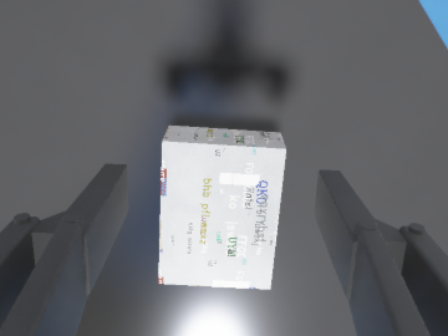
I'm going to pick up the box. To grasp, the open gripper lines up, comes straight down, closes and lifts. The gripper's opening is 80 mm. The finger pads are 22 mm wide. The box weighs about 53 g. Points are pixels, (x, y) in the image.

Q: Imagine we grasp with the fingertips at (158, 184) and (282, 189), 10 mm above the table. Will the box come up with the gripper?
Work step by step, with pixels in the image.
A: Way in: clear.
The fingers overlap it by 20 mm from their tips.
Width at the pads: 72 mm
Once gripped, the pads press on it head-on.
Weight: about 53 g
Center of mass: (219, 207), 13 mm horizontally from the middle of where it's gripped
The pads can hold that.
Answer: Yes
